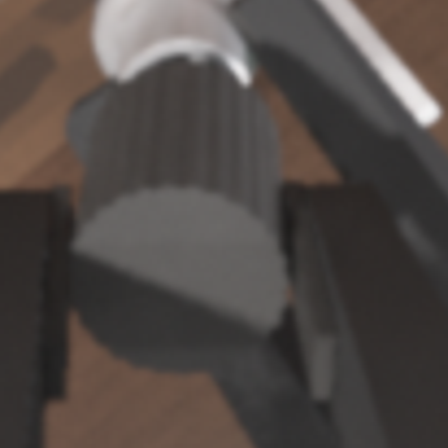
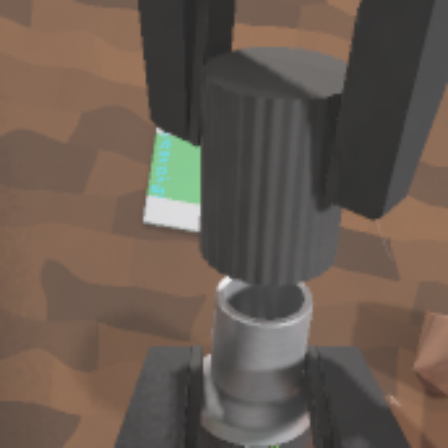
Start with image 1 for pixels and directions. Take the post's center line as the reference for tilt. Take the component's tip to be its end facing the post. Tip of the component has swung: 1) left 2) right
2
